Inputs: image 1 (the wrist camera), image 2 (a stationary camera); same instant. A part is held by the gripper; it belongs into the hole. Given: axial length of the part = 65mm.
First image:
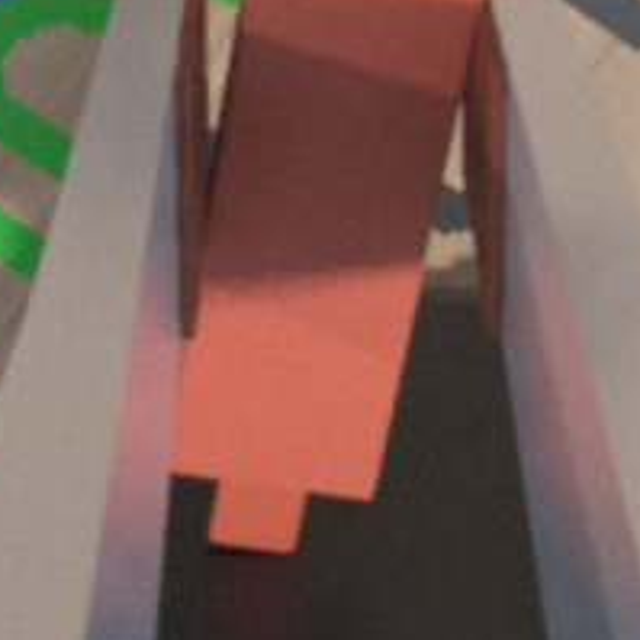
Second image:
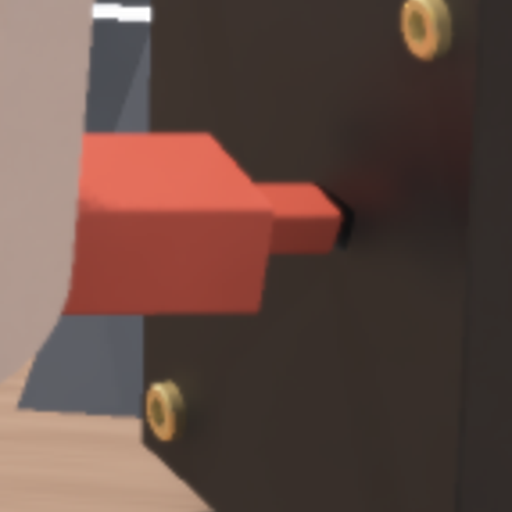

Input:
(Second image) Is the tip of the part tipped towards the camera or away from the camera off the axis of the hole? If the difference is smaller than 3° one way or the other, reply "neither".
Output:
Towards
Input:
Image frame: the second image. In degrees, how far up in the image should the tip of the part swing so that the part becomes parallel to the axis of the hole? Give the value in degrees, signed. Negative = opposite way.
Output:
10
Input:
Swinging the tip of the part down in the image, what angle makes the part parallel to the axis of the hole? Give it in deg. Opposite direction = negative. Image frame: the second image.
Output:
-10
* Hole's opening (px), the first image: [251, 538]
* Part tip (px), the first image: [251, 528]
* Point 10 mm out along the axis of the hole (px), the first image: [255, 399]
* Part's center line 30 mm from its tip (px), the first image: [331, 132]
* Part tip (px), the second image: [324, 221]
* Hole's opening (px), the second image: [332, 219]
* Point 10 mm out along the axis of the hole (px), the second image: [205, 245]
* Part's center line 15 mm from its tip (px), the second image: [121, 222]
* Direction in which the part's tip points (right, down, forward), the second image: [0.92, 0.05, 0.39]
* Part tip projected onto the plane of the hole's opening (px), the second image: [333, 219]
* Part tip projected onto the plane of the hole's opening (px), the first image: [251, 538]
